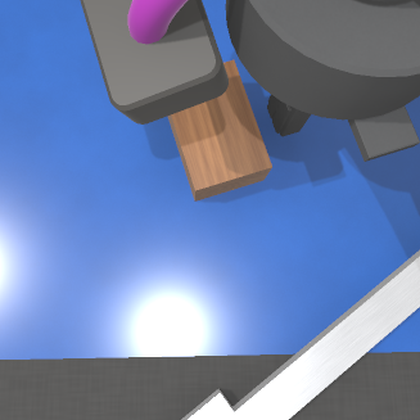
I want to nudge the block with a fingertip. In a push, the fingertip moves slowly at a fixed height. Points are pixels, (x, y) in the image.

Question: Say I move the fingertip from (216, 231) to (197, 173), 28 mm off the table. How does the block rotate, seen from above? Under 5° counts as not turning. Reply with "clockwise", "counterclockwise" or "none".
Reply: clockwise

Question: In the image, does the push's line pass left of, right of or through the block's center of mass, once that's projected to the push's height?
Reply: Left of it

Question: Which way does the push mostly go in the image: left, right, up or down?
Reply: up
